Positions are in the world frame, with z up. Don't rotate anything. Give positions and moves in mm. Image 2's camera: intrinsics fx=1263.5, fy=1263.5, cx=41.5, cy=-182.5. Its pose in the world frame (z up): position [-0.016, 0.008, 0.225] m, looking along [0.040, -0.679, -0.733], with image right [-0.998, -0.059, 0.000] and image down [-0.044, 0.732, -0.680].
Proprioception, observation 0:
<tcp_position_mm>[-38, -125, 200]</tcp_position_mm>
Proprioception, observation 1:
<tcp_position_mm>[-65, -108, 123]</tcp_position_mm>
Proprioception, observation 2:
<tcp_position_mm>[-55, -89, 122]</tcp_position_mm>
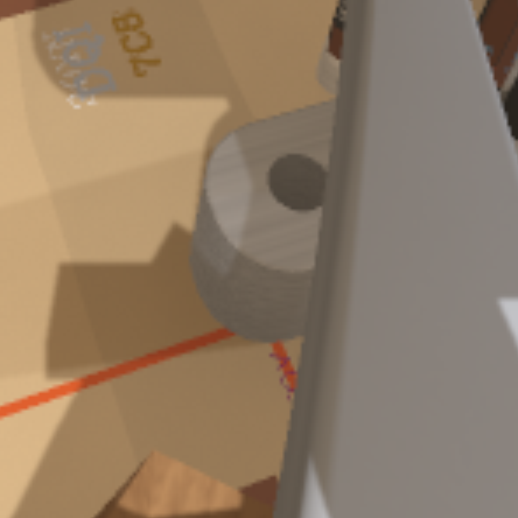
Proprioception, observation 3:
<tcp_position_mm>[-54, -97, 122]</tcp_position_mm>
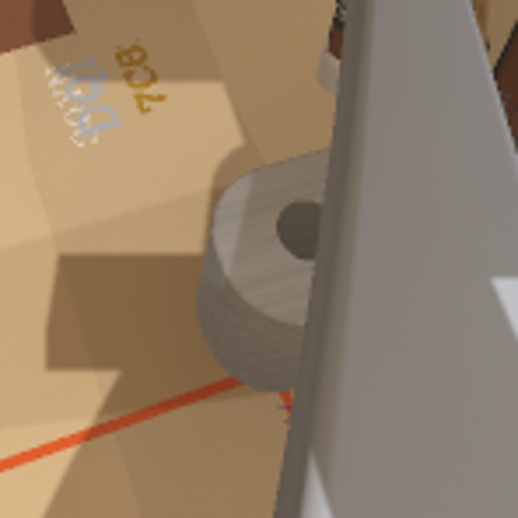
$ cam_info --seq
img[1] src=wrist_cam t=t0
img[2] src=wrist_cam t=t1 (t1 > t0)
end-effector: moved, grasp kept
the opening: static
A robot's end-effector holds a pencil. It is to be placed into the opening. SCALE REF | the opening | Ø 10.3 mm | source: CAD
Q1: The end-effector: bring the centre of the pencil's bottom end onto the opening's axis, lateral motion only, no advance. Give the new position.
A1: [-53, -87, 122]
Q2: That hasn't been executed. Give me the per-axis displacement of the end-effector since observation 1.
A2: [11, 11, -1]
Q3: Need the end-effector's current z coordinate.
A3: 122 mm
